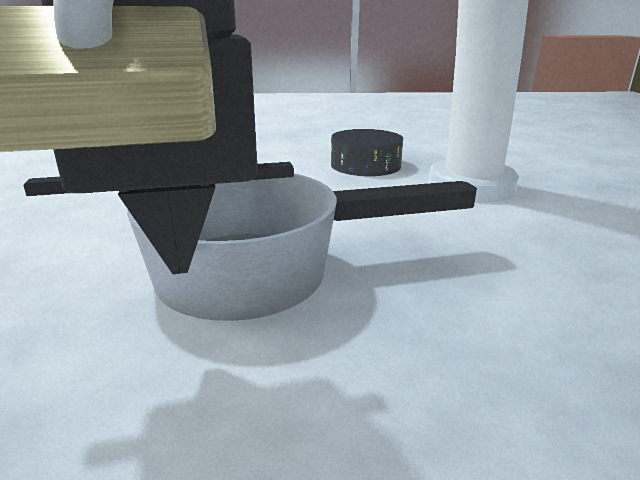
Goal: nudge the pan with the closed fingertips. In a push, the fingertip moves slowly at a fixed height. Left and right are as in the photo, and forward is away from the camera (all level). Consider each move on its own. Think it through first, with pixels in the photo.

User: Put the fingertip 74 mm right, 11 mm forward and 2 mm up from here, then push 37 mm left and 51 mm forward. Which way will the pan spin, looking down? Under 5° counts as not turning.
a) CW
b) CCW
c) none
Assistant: Center of mass: [249, 244]
Path: [322, 256] to [263, 219]
Looking along the push, its line passes 1 mm left of the center of mass.
That leaves almost no lever to turn it.
Answer: c

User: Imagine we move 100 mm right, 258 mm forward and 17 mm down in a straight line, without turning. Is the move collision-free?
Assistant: Path of the gripper's tip: [180, 269] to [346, 161]
Height above the table: 46 mm to 29 mm
After 7 mm, a finger hits the pan at [200, 242].
Answer: No
